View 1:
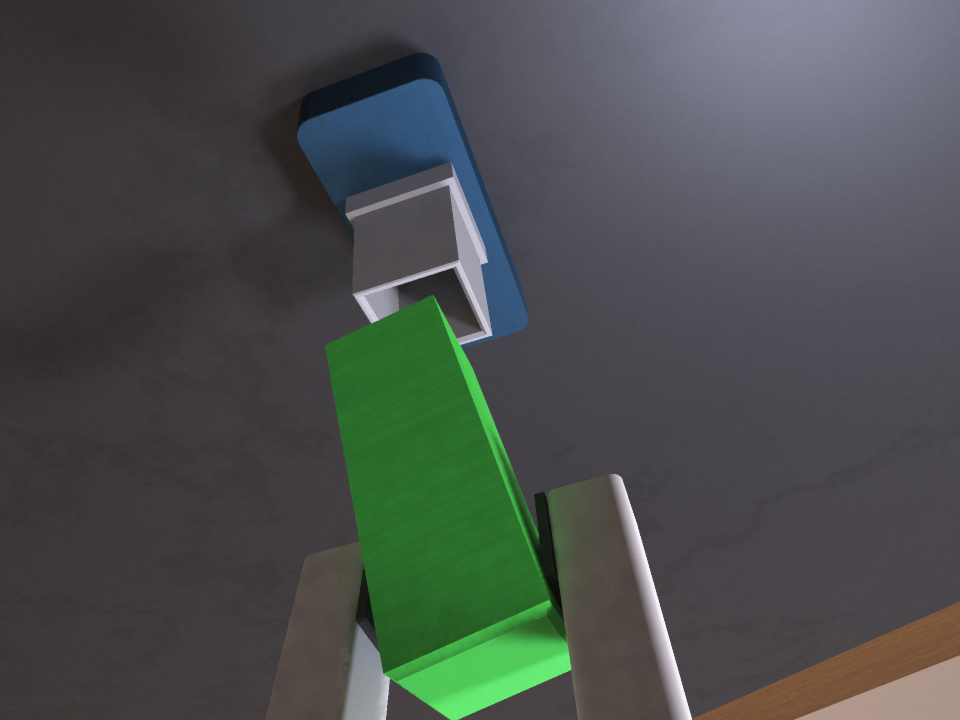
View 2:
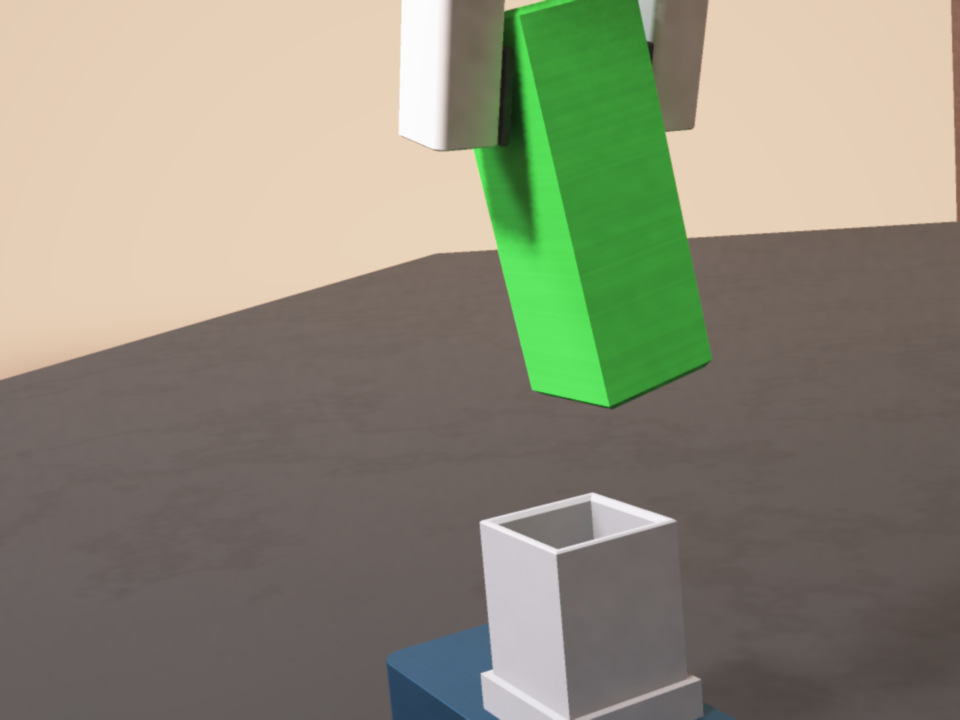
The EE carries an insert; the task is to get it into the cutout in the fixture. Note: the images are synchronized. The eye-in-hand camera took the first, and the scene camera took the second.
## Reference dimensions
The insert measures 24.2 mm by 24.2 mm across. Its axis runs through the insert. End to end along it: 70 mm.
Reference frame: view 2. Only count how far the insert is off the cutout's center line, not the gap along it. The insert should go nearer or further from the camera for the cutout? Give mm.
Further, 17 mm.
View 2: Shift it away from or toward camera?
Away
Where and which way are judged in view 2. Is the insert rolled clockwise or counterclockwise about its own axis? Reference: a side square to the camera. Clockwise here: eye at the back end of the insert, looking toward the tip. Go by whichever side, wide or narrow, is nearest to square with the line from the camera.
counterclockwise
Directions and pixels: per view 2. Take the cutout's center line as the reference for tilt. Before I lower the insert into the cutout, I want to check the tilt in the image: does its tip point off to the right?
Yes
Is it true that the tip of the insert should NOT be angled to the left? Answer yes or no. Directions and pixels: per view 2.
no
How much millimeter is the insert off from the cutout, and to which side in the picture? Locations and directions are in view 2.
11 mm to the right
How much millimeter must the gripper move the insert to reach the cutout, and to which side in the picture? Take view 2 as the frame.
11 mm to the left
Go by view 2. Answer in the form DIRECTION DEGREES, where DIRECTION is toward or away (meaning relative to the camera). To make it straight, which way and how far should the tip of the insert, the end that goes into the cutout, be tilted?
toward 6
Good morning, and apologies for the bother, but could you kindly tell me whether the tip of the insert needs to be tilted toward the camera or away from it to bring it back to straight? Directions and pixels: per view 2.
Toward
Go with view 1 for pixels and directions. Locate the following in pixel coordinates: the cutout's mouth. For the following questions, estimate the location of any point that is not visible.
(425, 316)
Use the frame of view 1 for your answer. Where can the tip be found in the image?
(401, 353)
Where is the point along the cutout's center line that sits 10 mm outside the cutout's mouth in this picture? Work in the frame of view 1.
(427, 343)
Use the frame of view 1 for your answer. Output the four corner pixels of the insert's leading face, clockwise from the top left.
(332, 342), (428, 297), (464, 363), (377, 404)
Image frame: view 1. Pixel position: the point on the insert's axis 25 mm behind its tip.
(427, 440)
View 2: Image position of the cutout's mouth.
(576, 520)
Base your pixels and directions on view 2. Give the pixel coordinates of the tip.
(621, 381)
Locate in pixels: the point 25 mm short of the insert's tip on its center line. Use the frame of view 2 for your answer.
(592, 252)
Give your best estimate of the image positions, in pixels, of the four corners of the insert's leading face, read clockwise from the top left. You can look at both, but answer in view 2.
(542, 394), (630, 355), (704, 367), (612, 409)
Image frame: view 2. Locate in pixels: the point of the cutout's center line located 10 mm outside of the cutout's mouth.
(572, 472)
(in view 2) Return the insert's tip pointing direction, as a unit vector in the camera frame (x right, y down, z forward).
[0.24, 0.94, 0.25]
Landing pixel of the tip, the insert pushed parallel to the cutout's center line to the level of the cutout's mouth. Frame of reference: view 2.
(633, 542)
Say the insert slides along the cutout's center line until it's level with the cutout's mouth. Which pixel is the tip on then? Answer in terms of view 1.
(398, 261)
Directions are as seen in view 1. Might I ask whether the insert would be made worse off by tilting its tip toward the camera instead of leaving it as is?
No
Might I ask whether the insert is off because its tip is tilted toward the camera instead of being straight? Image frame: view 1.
No
